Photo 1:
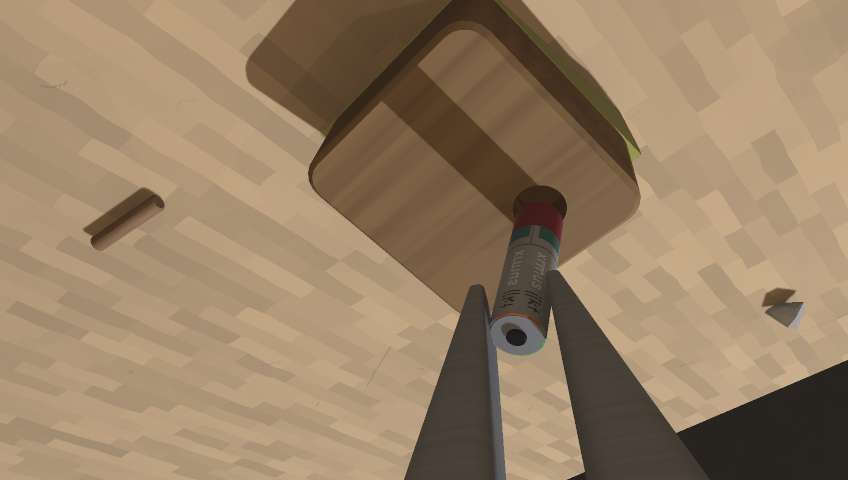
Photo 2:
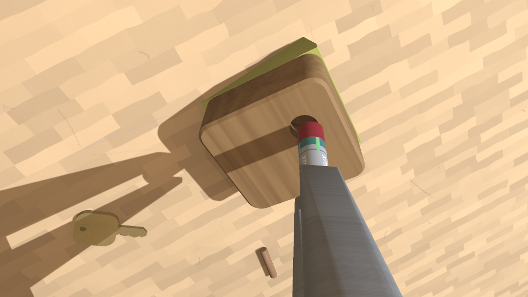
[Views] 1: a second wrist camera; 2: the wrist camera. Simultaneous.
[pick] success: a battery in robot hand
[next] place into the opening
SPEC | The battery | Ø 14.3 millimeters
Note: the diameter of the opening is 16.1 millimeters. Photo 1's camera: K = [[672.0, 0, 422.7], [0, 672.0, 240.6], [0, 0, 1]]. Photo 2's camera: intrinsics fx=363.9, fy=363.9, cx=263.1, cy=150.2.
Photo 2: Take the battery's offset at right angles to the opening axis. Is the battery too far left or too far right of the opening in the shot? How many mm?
Right, 3.1 mm

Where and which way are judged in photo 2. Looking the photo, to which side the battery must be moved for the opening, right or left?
Left

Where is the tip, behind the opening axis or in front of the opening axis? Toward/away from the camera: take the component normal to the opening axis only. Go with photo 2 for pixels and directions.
Behind

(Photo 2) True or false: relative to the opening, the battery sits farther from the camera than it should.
True

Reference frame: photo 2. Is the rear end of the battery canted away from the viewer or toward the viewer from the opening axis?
Away
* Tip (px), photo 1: (539, 221)
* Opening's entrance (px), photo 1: (539, 208)
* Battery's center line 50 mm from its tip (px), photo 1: (516, 335)
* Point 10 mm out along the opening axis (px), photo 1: (540, 226)
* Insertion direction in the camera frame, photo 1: [0.13, -0.55, 0.82]
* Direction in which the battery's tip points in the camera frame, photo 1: [0.24, -0.58, 0.78]
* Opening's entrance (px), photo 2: (304, 127)
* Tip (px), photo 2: (310, 130)
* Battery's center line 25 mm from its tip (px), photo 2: (313, 164)
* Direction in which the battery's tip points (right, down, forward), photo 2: [0.03, -0.70, 0.71]
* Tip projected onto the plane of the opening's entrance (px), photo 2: (310, 129)
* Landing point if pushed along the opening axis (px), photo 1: (538, 218)
